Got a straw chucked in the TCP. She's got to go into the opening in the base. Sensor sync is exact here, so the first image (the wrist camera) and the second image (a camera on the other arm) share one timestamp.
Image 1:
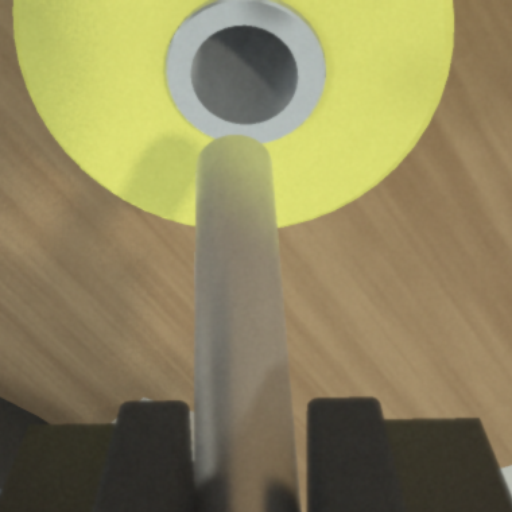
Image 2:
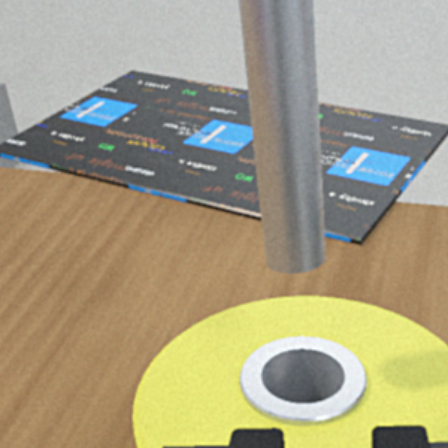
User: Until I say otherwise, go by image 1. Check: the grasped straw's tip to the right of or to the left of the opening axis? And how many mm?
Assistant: 1.4 mm right
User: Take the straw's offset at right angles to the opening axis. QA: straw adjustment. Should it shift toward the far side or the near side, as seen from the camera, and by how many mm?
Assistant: Far side, 1.2 mm
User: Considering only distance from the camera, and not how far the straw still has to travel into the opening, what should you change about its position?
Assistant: Move it farther from the camera
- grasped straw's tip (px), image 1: [233, 167]
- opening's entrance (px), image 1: [243, 76]
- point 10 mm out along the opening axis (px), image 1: [236, 110]
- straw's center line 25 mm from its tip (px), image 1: [238, 289]
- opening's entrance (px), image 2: [303, 375]
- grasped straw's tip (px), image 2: [295, 259]
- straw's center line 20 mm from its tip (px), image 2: [286, 143]
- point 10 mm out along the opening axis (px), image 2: [304, 335]
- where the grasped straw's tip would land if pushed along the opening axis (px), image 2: [294, 373]
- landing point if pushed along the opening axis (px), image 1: [254, 71]
